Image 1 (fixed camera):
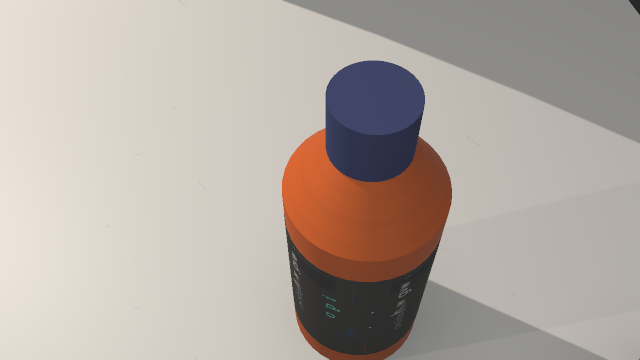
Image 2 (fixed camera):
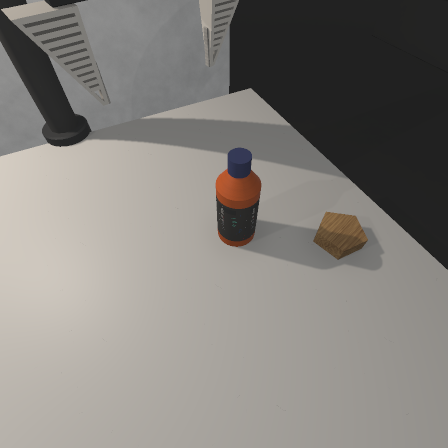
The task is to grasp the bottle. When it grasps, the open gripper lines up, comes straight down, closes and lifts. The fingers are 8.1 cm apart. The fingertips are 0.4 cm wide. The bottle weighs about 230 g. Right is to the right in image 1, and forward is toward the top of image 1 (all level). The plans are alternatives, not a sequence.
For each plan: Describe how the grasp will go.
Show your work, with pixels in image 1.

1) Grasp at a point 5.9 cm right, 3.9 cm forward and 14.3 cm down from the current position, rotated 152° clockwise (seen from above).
Open fingertips: [248, 229] and [397, 79]
Their height above the table: 11.4 cm
Way in: clear.
The fingers overlap it by 3.6 cm from their tips.
They meet a corner or a slope.
That's too steep for friction to hold.
Answer: It slips out of the fingers as they lift.

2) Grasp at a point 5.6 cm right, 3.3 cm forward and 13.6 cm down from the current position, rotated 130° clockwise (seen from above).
Open fingertips: [277, 257] and [352, 64]
Their height above the table: 12.0 cm
Way in: clear.
The fingers overlap it by 0.6 cm from their tips.
They meet a corner or a slope.
That's too steep for friction to hold.
Answer: It slips out as the fingers close.

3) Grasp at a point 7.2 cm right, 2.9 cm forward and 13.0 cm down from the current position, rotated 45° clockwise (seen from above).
Open fingertips: [252, 111] and [498, 187]
Their height above the table: 12.7 cm
Way in: clear.
The fingers overlap it by 2.4 cm from their tips.
Width at the pads: 2.7 cm
Once gripped, the pads press on it head-on.
Weight: about 230 g
Center of mass: [360, 244], 0.0 cm horizontally from the middle of where it's gripped
The pads can hold that.
Answer: It's held firmly, and lifts cleanly.

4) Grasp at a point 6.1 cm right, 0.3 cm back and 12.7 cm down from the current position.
Open fingertips: [195, 286] and [462, 186]
Their height above the table: 13.0 cm
Way in: clear.
Between the pads: nothing. They close 0.9 cm to the side of it.
Answer: The fingers miss it, and close on air.

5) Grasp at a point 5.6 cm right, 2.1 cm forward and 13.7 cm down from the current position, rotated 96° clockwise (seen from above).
Open fingertips: [285, 90] and [361, 295]
Their height above the table: 12.0 cm
Way in: clear.
The fingers overlap it by 0.4 cm from their tips.
They meet a corner or a slope.
That's too steep for friction to hold.
Answer: It slips out as the fingers close.

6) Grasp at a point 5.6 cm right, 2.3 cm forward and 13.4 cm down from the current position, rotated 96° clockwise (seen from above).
Open fingertips: [285, 79] and [361, 284]
Their height above the table: 12.3 cm
Way in: clear.
The fingers overlap it by 0.1 cm from their tips.
They meet a corner or a slope.
That's too steep for friction to hold.
Answer: It slips out as the fingers close.
